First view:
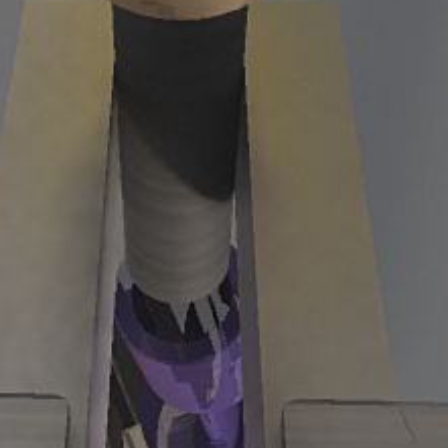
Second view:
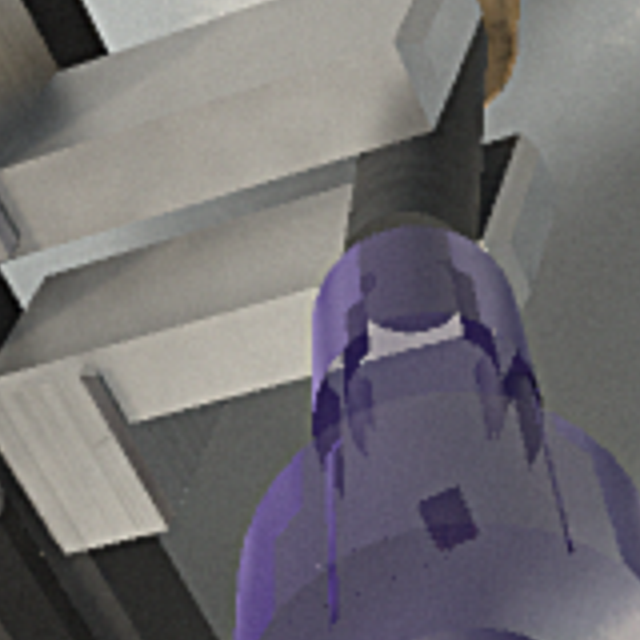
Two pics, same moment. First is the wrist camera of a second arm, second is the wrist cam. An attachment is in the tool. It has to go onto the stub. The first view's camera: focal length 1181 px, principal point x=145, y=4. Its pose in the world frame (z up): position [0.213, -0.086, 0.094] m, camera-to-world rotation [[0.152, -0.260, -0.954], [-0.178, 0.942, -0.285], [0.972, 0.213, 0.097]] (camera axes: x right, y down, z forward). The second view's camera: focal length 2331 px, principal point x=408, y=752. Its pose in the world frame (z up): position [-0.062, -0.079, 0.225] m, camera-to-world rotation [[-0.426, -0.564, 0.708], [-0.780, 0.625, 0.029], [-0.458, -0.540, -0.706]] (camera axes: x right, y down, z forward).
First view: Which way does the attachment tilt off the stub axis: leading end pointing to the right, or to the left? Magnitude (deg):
Left, 7.6°
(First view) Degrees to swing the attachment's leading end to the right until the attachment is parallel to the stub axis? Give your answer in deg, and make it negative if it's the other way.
7.6
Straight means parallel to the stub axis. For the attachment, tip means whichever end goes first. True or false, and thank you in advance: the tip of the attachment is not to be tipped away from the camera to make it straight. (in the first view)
False
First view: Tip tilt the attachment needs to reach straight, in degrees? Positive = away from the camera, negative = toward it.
+9.0°
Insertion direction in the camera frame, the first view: [-0.01, -0.67, -0.75]
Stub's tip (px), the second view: x=407, y=273
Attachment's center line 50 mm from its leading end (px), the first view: x=224, y=408
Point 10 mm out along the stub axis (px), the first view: x=176, y=302
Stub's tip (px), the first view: x=177, y=255
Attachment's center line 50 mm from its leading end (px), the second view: x=452, y=606
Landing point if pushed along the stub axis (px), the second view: x=421, y=262
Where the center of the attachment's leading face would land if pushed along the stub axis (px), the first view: x=182, y=243
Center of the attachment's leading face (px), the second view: x=415, y=327
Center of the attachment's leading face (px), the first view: x=181, y=292
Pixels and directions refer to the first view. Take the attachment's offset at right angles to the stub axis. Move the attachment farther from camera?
No
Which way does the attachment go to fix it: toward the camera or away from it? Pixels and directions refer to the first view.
Toward the camera, 1 mm.
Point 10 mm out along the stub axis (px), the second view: x=401, y=335
